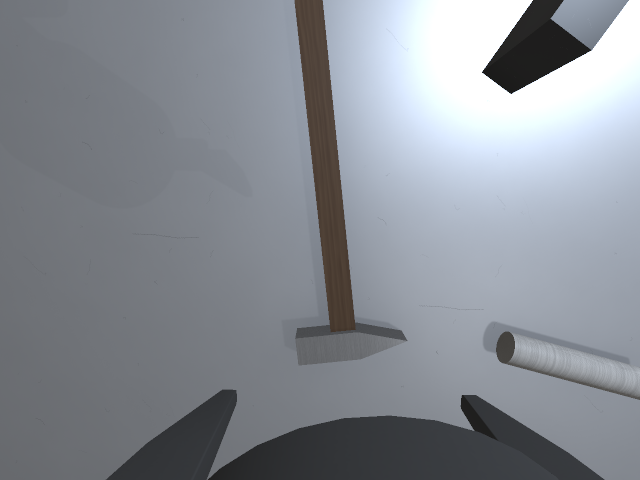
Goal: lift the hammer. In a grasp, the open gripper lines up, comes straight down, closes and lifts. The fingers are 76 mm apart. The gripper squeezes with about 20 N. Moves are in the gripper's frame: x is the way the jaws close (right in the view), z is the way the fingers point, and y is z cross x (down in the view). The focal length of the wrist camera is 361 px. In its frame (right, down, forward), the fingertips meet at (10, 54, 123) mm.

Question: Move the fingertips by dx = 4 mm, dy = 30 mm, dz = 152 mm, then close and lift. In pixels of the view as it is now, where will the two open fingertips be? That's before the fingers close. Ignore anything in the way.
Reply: (289, 323) and (388, 325)

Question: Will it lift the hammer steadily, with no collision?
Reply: No.

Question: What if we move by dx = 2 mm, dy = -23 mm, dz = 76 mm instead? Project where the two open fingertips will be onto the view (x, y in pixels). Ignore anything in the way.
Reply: (272, 279) and (413, 282)

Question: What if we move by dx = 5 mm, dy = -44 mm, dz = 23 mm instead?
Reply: (261, 256) and (458, 260)

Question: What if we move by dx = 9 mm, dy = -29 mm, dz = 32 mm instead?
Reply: (275, 288) and (457, 292)

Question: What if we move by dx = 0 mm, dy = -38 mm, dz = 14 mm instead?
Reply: (244, 276) and (453, 281)
